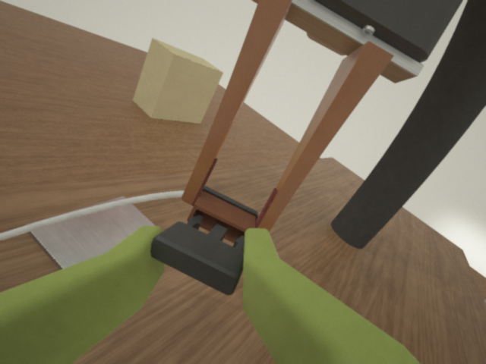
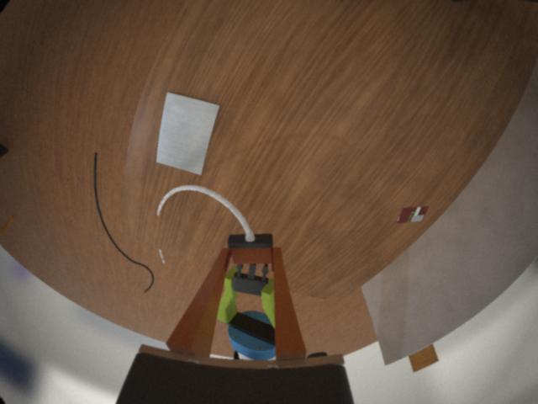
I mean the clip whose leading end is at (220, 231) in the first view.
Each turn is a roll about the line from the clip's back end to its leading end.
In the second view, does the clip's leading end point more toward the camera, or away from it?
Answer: toward

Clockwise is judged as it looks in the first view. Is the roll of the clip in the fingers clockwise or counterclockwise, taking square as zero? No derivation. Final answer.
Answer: clockwise

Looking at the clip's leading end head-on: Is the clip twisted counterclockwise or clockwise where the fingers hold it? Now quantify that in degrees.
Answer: 22 deg counterclockwise

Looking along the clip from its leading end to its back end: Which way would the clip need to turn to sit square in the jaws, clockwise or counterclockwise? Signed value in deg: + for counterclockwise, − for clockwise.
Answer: -22
